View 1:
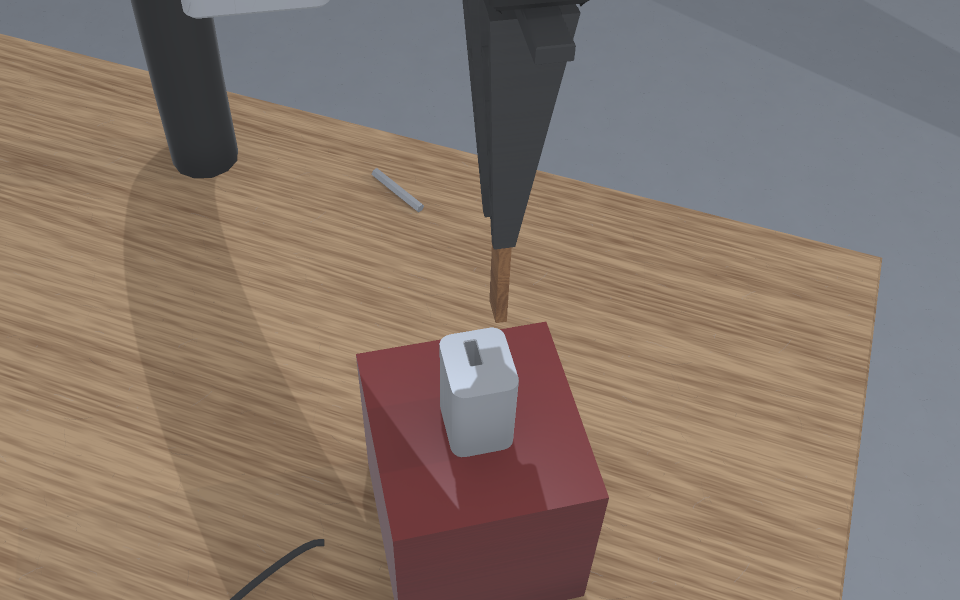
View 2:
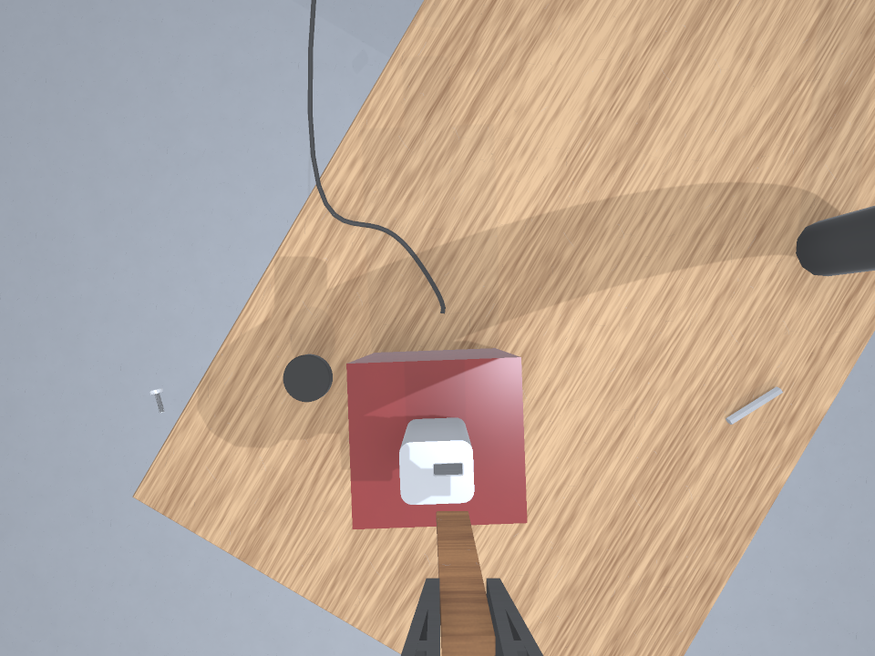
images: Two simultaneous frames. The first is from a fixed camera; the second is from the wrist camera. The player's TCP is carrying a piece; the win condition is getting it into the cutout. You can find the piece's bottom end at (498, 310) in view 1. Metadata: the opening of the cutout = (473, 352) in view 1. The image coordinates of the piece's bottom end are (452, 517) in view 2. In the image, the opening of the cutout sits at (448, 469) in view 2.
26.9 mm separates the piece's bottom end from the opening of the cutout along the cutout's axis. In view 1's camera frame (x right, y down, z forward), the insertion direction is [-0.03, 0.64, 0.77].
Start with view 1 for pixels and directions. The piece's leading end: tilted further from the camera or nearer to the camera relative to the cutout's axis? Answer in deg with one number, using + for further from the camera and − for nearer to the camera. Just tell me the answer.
-1
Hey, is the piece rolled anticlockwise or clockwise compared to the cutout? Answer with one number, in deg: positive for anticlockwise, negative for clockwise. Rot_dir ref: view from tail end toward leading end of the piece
-2
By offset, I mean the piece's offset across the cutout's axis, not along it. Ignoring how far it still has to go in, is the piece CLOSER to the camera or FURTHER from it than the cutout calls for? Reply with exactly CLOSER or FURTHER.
FURTHER
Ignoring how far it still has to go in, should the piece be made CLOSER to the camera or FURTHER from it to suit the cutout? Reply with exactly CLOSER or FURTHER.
CLOSER
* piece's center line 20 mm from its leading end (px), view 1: (499, 280)
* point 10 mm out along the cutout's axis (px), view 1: (473, 339)
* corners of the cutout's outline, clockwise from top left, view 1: (463, 341), (475, 339), (482, 363), (470, 365)
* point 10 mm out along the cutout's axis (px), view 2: (448, 477)
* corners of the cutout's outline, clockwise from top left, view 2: (433, 464), (462, 463), (462, 474), (434, 475)
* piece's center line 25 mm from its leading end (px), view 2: (456, 549)
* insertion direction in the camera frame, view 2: [0.00, 0.00, 1.00]
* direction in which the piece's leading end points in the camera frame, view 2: [-0.02, 0.00, 1.00]
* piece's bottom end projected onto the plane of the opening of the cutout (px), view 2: (450, 491)
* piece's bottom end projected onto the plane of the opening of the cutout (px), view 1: (495, 347)
